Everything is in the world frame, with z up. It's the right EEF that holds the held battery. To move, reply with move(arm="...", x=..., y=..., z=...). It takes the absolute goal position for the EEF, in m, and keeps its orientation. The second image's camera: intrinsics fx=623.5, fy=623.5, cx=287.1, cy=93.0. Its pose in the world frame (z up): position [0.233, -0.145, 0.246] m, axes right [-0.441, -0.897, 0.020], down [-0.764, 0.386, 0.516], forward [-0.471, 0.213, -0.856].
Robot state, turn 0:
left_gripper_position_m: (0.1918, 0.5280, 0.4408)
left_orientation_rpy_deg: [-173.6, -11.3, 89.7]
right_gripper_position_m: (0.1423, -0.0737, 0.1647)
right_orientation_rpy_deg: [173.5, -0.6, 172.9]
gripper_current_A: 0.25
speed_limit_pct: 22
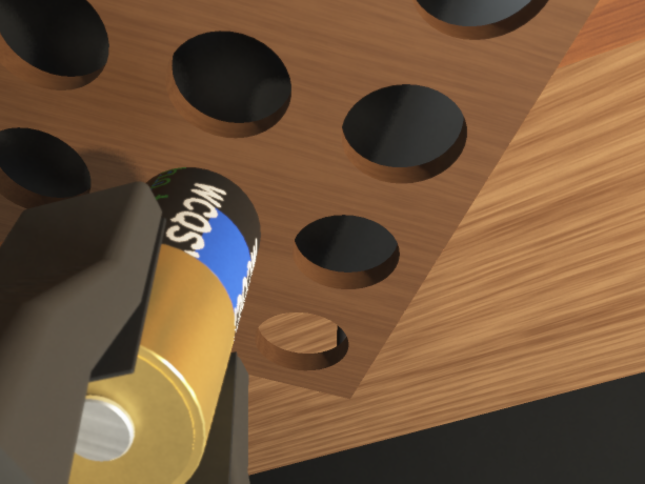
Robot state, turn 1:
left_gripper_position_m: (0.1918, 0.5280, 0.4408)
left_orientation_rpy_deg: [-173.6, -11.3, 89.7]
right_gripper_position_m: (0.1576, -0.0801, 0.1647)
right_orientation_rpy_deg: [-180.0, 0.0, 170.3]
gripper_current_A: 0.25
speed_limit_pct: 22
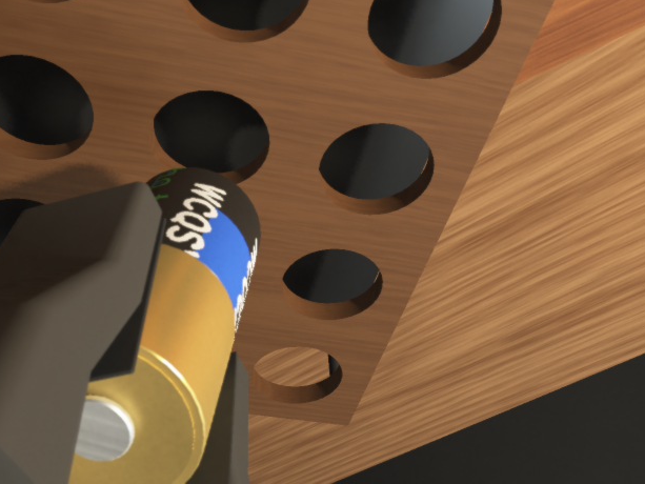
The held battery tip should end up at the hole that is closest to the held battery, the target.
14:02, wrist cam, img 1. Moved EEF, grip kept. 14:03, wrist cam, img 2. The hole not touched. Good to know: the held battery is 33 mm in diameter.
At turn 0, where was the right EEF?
(0.1423, -0.0737, 0.1647)
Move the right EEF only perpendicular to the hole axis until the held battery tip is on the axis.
move(arm="right", x=0.1572, y=-0.0805, z=0.1647)
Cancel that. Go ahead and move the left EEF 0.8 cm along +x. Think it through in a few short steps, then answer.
Now at (0.1918, 0.5280, 0.4408)
Move by (0.0080, 0.0000, 0.0000)
x: 0.1918 + 0.0080 = 0.1998
y: 0.5280 + 0.0000 = 0.5280
z: 0.4408 + 0.0000 = 0.4408
Answer: move(arm="left", x=0.1998, y=0.5280, z=0.4408)
